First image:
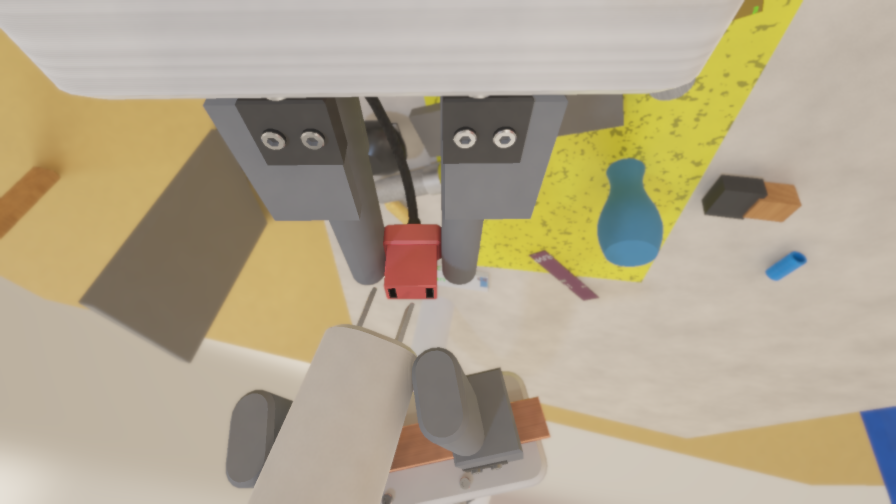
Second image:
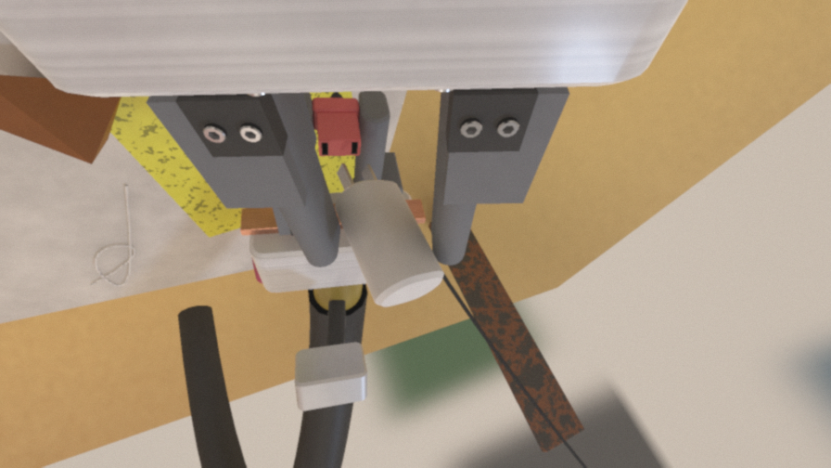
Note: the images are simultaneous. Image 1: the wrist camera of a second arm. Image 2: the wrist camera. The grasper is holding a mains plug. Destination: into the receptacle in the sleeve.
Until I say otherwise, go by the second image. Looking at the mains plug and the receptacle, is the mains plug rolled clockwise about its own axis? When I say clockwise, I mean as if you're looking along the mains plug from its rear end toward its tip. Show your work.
Across its tip, its midline runs from (339, 167) to (366, 168)
Matched to the receptacle, that would run from (337, 171) to (367, 164)
So it's rolled about 22° clockwise
Answer: Yes
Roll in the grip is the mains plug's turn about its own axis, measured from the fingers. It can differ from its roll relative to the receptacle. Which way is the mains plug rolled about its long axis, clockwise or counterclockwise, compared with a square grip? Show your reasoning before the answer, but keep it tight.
Across its tip, its midline runs from (339, 167) to (366, 168)
Square in the fingers, that would run from (338, 173) to (367, 162)
So it's rolled about 33° clockwise
Answer: Clockwise
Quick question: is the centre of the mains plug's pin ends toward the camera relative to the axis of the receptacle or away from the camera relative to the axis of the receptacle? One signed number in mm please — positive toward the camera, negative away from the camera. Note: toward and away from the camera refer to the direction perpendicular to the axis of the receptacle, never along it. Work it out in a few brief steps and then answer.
The second image: tip at (353, 167), receptacle at (339, 148)
The first image: tip at (392, 298), receptacle at (411, 293)
Let g be the gap along the axis, d the offset away from the second image's camera, and s the offset to the right in the second image
s ≈ 4.7 mm
In the second image it looks 8.8 mm out along the axis: 0.73 g + 0.69 d - 0.01 s = 8.8
In the first image it looks 1.7 mm out along the axis: 0.89 g - 0.45 d + 0.09 s = 1.7
Solving: g = 5.2 mm, d = 7.4 mm
Answer: -7.4
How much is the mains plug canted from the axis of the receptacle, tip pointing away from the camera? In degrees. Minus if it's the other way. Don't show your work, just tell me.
-3
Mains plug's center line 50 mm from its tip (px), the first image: (327, 471)
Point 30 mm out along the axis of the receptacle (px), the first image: (407, 383)
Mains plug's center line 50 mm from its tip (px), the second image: (398, 263)
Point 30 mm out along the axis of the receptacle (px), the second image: (346, 205)
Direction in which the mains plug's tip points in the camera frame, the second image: [-0.42, -0.82, 0.40]
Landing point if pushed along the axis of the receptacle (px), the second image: (351, 159)
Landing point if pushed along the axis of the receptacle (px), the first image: (393, 283)
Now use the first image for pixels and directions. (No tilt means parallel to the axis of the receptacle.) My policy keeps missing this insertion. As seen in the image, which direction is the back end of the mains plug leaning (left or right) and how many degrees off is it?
Left, 15 degrees
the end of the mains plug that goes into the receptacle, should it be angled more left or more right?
left
